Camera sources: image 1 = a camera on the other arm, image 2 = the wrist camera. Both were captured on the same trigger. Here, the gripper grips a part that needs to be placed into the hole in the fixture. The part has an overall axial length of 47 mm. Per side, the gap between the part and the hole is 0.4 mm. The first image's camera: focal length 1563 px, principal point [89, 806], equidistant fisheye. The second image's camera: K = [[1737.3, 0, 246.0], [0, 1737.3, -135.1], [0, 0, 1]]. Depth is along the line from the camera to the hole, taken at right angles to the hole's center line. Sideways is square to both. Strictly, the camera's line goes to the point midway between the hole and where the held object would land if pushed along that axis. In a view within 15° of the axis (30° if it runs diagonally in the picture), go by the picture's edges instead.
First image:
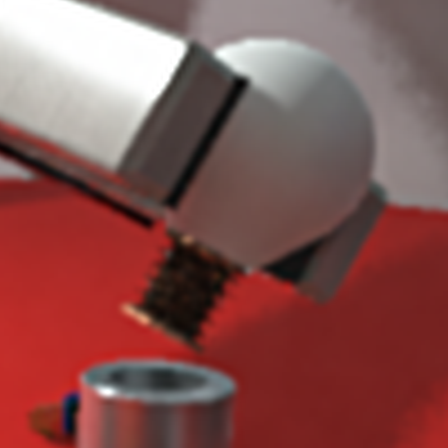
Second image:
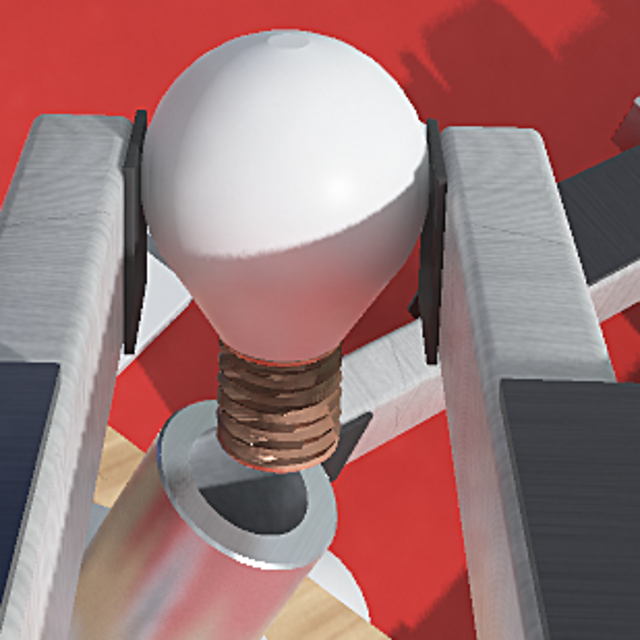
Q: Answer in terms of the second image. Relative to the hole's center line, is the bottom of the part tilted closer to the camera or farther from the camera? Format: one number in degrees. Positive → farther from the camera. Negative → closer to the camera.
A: -1
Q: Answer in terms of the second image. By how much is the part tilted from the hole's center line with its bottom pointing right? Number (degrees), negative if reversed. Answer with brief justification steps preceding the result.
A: Bottom at [278, 438]
30 mm back along its center line: [284, 192]
If it were straight, that would be at [405, 250]
The difference has a component of 133.2 px left
At about 9.63 px/mm, that's 133.2 / 9.63 = 13.8 mm
Its top leans asin(13.8 / 30) = 27° that way, so its bottom points right
So: 27
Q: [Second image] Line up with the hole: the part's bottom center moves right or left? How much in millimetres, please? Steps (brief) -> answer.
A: Bottom at [278, 438], hole at [249, 478]
Gap along the axis ≈ 7.1 mm
Pushed straight in, it lands at [250, 479]
Its miss has a component of 0.8 px right
Scale that way ≈ 9.04 px/mm
Offset = 0.8 / 9.04 = 0.1 mm
So: 0.1 mm left
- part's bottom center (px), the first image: [161, 332]
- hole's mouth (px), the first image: [158, 378]
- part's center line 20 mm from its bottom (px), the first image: [228, 213]
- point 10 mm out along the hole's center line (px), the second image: [288, 420]
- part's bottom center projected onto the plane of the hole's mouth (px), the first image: [158, 378]
